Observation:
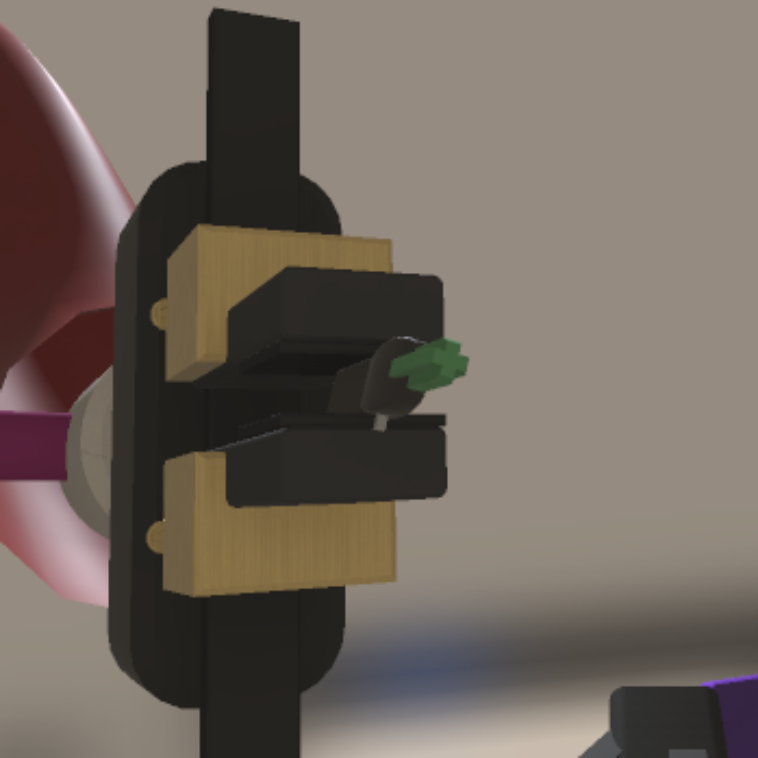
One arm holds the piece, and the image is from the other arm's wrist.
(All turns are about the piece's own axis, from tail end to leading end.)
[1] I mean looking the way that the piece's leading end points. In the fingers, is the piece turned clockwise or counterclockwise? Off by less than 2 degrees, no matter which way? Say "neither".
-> Counterclockwise
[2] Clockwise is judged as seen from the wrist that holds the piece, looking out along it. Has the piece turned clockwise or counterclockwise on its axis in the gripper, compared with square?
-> Counterclockwise
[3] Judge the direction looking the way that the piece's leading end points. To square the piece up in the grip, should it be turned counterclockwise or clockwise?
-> Clockwise
